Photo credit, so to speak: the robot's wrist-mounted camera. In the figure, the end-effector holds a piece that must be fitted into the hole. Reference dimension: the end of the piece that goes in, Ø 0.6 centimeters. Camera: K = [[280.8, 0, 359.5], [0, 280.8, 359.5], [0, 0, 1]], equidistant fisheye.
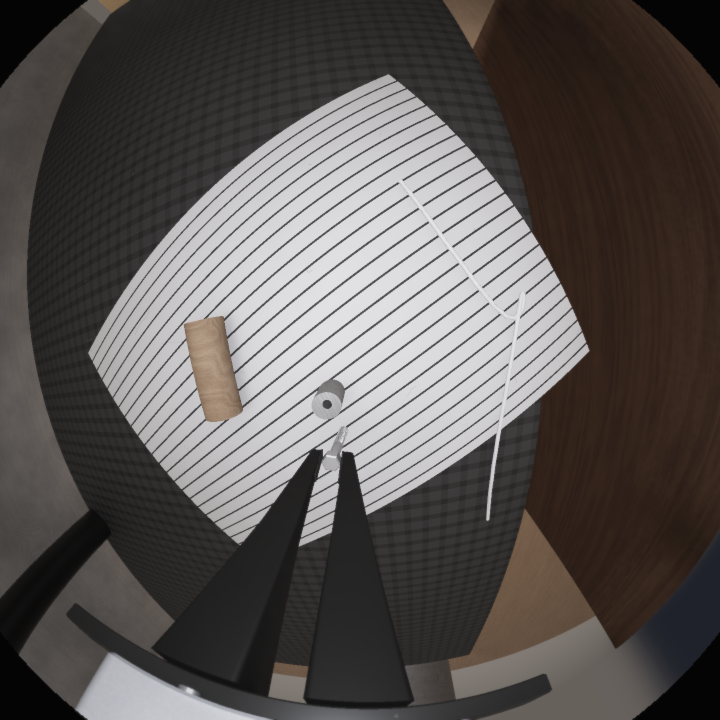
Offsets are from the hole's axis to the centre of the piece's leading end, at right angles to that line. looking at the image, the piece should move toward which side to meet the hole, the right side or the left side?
the left side

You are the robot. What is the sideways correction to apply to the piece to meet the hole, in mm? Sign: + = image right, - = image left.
-15 mm

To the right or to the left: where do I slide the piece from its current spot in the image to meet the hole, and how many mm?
To the left, 15 mm

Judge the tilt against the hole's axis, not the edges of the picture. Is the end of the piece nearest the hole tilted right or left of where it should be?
right

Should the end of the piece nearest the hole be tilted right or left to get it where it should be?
left

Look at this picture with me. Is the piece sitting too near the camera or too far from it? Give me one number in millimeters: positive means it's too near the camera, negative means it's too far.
-13 mm

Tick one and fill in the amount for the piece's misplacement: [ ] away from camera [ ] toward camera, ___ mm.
Away from camera, 13 mm
